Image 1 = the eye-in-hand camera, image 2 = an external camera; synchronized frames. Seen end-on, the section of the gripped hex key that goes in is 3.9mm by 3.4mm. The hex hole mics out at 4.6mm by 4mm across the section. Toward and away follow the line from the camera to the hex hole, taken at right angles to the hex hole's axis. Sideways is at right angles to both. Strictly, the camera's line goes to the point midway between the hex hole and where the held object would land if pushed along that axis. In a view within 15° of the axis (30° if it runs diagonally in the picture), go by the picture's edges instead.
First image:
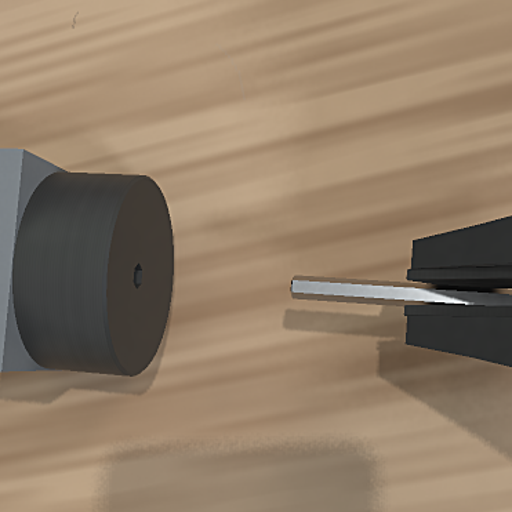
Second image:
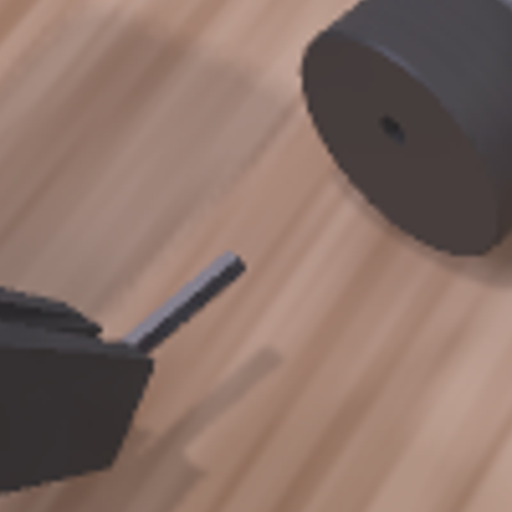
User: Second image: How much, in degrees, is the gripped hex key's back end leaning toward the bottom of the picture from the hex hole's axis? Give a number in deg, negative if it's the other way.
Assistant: 0.0

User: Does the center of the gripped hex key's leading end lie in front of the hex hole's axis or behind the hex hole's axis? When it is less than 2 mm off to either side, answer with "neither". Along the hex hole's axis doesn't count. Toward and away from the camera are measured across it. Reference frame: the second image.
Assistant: neither
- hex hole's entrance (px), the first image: (137, 276)
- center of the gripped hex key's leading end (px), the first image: (292, 286)
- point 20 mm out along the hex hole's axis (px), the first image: (252, 283)
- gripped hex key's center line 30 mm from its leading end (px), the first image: (481, 299)
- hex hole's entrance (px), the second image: (392, 130)
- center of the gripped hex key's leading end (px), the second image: (236, 261)
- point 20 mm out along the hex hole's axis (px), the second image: (277, 227)
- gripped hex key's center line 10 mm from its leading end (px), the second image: (175, 313)
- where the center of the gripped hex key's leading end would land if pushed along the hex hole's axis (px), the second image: (392, 130)
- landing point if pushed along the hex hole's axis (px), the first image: (137, 276)
